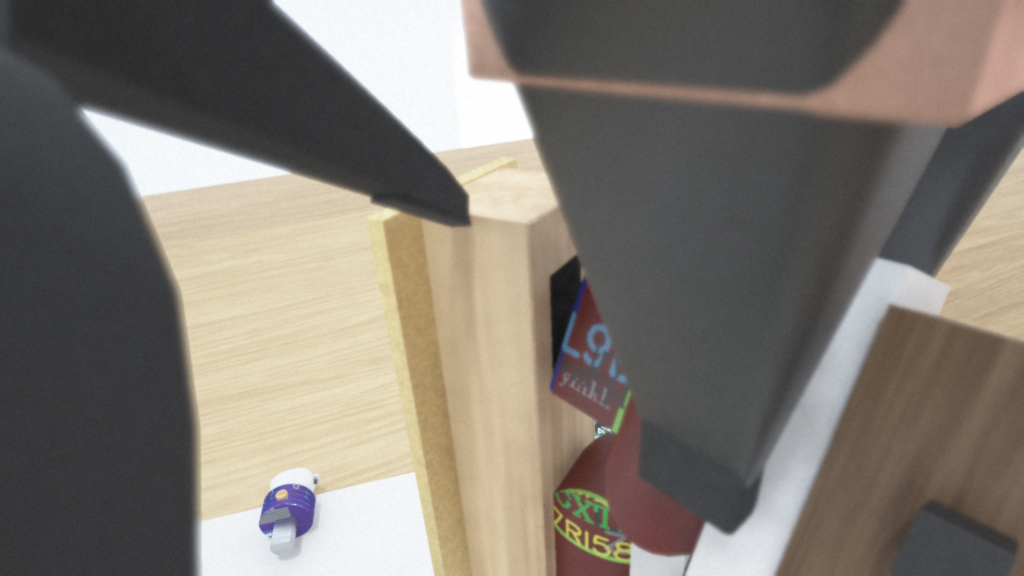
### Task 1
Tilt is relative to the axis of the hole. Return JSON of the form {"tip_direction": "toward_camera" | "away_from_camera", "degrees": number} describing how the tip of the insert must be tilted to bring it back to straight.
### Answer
{"tip_direction": "toward_camera", "degrees": 14}
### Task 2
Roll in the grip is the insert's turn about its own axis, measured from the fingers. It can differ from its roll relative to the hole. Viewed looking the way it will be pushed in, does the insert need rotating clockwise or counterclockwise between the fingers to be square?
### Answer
counterclockwise
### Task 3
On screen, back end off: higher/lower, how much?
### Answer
Lower, 10°
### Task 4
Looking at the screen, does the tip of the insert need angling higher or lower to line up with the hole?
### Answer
Lower
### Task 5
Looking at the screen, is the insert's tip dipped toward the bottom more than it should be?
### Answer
No
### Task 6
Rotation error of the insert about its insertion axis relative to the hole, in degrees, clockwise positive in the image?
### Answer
+25
